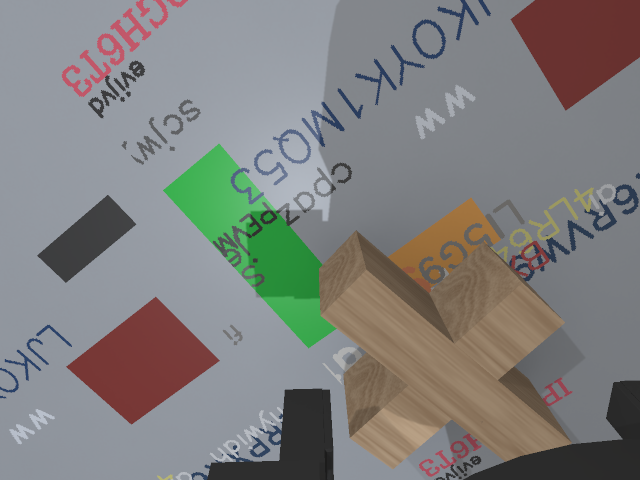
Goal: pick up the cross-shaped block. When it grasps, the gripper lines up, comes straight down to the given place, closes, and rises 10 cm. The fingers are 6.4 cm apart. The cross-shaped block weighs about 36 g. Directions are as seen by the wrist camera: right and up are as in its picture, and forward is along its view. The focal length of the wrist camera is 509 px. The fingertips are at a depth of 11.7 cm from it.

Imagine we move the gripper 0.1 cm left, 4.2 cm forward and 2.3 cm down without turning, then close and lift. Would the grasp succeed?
No.

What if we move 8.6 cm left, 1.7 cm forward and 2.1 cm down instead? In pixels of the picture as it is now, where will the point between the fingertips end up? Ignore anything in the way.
(123, 463)

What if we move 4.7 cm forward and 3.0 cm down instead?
(426, 448)

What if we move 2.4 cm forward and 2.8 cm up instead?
(444, 276)

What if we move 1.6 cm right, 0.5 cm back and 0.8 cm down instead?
(549, 445)

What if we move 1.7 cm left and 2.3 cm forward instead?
(382, 376)
